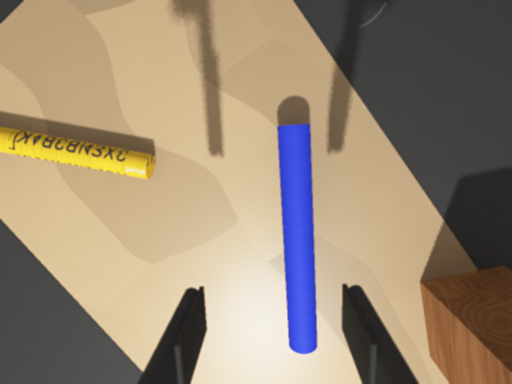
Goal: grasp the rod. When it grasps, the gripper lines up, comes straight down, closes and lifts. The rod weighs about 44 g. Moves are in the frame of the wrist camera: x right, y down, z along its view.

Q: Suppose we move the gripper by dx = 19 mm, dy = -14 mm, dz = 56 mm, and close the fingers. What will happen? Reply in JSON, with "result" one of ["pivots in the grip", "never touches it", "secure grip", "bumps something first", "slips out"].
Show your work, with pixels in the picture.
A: Open fingertips: (251, 251) and (348, 249)
Their height above the table: 23 mm
Way in: clear.
Between the pads: nothing. They close 3 mm short of it.
Answer: {"result": "never touches it"}

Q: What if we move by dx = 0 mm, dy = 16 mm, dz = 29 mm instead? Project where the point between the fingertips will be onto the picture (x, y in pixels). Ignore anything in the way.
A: (270, 316)

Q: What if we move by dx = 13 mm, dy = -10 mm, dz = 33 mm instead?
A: (294, 267)

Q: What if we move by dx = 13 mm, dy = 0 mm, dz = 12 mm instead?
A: (298, 297)

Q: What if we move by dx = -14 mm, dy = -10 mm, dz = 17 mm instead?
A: (242, 273)
